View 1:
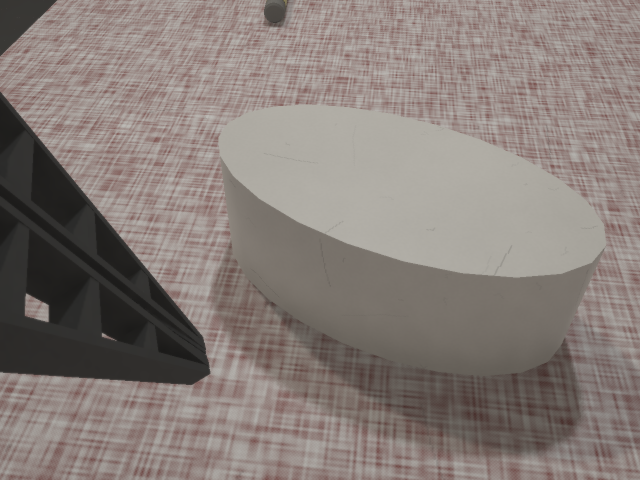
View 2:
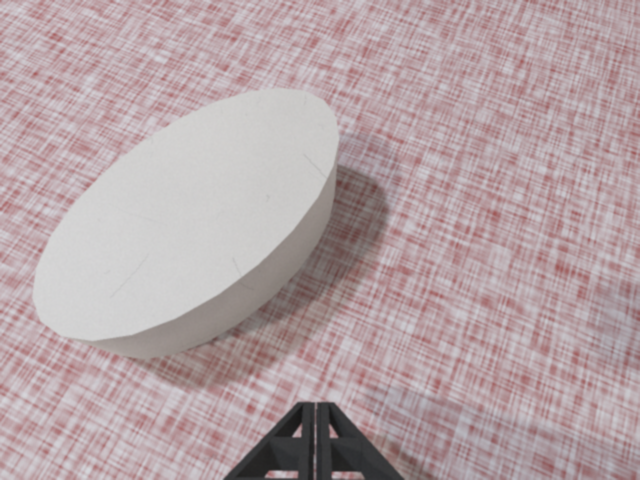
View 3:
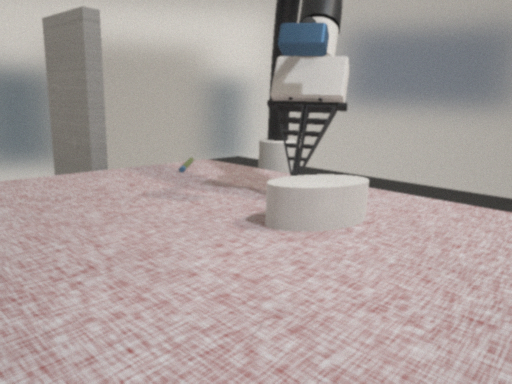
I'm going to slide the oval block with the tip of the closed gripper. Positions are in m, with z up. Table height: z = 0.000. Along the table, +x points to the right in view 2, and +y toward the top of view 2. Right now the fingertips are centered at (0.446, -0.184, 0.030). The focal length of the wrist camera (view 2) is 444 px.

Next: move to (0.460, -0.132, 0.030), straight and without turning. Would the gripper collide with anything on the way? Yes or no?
No

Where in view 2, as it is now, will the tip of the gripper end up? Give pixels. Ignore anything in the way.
(359, 231)

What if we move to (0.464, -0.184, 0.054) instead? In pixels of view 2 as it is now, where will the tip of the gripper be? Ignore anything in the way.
(396, 408)
